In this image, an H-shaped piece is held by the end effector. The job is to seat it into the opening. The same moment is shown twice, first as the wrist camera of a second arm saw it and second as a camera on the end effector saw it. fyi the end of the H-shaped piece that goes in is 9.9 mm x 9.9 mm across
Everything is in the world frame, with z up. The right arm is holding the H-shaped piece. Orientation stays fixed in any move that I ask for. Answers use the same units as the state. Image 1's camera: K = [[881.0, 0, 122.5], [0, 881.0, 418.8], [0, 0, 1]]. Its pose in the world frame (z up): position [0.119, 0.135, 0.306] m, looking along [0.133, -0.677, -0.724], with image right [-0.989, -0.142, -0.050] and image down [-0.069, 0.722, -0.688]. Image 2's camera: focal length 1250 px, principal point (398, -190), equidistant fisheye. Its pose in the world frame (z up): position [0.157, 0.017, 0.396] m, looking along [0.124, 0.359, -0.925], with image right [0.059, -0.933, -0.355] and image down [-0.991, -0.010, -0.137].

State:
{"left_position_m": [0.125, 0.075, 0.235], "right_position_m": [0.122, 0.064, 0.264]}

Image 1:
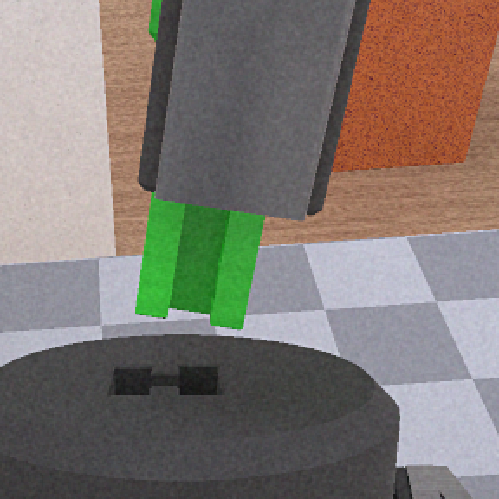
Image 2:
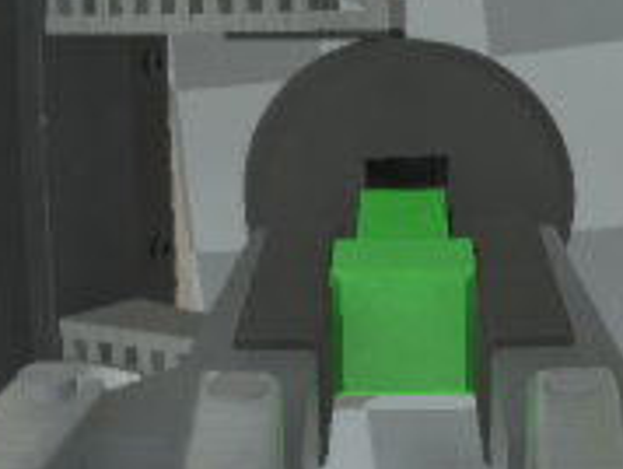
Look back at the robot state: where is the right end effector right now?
[0.122, 0.064, 0.264]
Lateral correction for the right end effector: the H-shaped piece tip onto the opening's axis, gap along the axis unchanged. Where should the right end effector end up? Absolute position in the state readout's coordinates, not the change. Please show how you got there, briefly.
Now at [0.122, 0.064, 0.264]
Move by [0.003, -0.001, -0.001]
x: 0.122 + 0.003 = 0.125
y: 0.064 - 0.001 = 0.063
z: 0.264 - 0.001 = 0.263
Final answer: [0.125, 0.063, 0.263]
